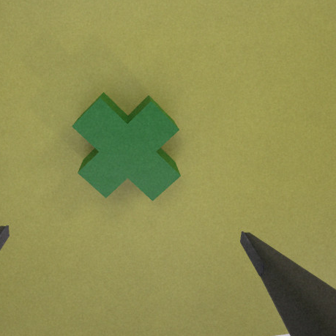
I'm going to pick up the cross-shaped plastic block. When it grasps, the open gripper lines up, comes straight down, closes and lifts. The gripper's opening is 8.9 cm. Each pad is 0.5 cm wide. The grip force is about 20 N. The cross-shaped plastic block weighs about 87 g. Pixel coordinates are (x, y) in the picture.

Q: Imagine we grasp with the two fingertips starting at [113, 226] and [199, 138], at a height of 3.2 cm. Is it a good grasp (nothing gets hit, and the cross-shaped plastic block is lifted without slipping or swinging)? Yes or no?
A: No
